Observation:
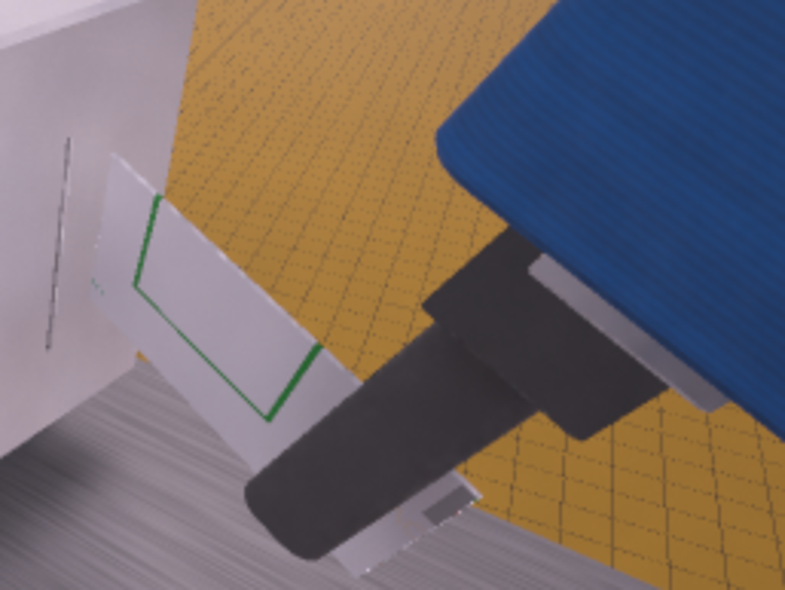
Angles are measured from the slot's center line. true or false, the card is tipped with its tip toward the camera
true
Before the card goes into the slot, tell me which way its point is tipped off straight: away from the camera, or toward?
Toward
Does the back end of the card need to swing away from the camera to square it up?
No
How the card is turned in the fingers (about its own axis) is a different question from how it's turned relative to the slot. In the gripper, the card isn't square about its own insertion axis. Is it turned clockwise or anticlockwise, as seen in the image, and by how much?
anticlockwise, 26.0°
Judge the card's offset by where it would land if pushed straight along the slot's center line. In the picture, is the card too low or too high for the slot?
It's too high in the picture.
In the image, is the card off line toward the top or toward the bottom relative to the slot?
Toward the top
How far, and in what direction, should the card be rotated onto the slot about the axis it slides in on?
20.6 degrees clockwise
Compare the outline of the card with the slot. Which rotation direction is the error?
Counterclockwise
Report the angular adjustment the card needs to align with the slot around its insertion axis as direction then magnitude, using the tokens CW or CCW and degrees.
CW 20.6
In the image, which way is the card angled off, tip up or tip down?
Tip up
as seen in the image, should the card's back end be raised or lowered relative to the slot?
it should be raised.
